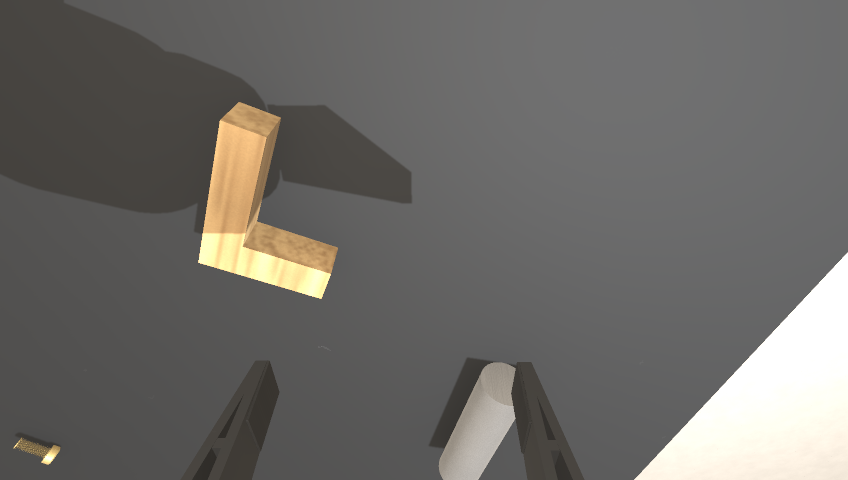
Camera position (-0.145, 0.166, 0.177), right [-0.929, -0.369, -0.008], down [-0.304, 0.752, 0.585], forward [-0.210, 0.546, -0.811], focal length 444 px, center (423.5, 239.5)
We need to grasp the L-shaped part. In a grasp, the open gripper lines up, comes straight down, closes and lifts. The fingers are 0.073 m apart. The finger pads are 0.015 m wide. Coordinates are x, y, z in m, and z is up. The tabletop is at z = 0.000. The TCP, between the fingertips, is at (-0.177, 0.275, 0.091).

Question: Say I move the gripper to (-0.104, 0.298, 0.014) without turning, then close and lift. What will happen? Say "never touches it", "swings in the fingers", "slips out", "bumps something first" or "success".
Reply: success

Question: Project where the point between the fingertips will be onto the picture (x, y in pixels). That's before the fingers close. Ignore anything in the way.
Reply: (230, 221)

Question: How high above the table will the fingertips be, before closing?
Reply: 0.014 m

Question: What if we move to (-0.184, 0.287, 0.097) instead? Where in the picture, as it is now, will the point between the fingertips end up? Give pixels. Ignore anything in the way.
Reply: (400, 418)

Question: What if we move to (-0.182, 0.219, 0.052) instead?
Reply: (475, 170)
